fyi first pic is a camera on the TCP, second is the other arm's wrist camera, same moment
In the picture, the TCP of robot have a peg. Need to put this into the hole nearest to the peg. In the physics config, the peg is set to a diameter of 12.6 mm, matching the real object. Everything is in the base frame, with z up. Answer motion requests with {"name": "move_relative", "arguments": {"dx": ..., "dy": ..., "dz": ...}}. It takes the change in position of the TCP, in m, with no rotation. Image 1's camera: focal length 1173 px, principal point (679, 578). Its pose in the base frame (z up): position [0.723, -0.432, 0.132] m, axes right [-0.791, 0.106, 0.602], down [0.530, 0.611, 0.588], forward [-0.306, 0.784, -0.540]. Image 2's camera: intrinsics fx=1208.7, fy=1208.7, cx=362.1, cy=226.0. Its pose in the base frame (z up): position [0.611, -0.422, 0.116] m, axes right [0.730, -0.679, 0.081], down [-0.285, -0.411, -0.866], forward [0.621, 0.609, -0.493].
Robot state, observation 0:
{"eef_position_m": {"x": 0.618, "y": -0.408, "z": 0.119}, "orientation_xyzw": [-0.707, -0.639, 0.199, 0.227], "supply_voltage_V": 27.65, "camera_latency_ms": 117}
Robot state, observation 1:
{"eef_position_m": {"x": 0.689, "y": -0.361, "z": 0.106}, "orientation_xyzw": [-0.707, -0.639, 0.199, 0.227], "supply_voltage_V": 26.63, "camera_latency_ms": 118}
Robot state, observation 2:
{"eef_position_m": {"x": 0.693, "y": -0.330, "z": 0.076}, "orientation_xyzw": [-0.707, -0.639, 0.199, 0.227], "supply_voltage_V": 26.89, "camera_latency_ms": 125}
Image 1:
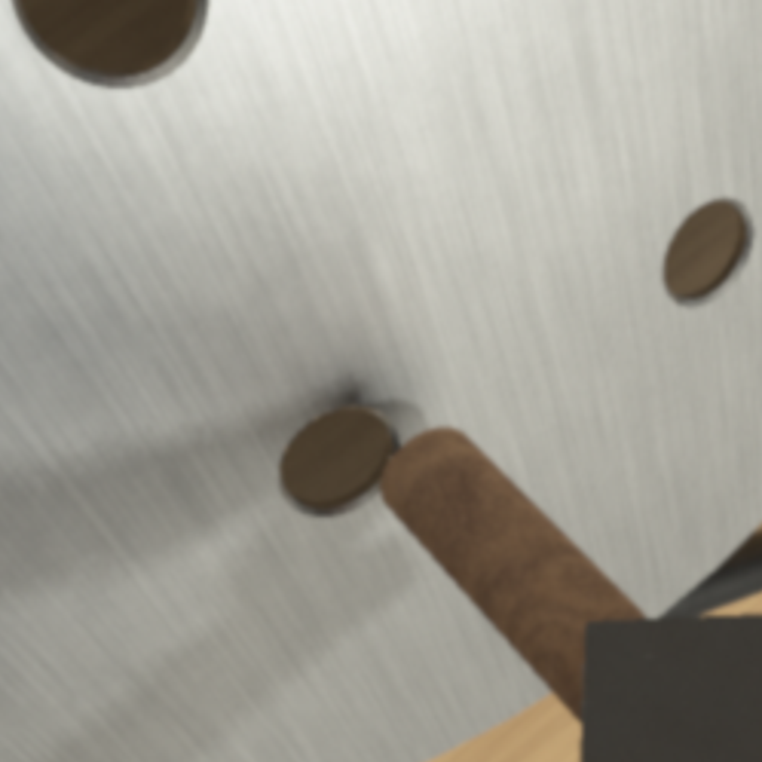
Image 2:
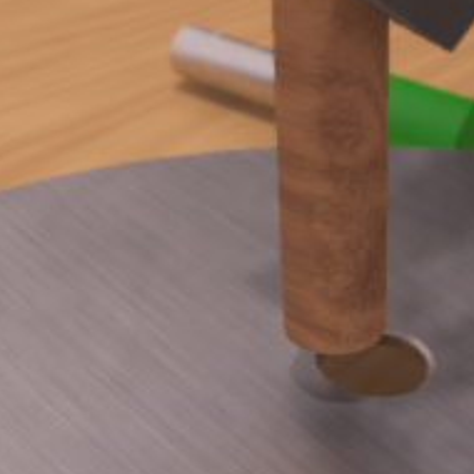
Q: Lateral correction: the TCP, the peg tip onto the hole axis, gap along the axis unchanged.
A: {"name": "move_relative", "arguments": {"dx": 0.007, "dy": 0.000, "dz": 0.000}}

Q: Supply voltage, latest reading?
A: 26.89 V

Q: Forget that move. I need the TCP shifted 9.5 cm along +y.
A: {"name": "move_relative", "arguments": {"dx": 0.000, "dy": 0.095, "dz": 0.000}}

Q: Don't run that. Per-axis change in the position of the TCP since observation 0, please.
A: {"x": 0.075, "y": 0.078, "z": -0.043}

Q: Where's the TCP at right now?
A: {"x": 0.693, "y": -0.330, "z": 0.076}
